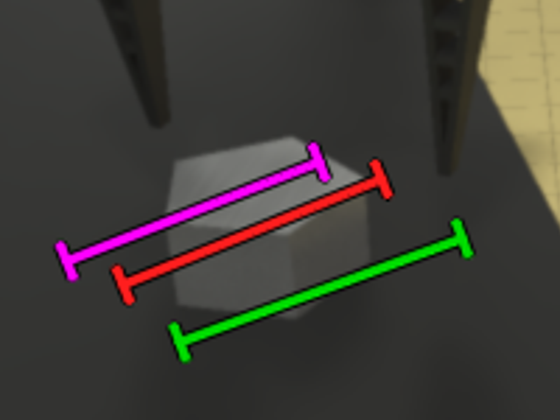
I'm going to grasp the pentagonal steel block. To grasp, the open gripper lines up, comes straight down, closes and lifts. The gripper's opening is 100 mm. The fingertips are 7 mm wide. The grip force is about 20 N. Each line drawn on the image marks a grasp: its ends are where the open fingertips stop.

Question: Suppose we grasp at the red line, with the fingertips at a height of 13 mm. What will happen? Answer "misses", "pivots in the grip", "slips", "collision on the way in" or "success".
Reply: success
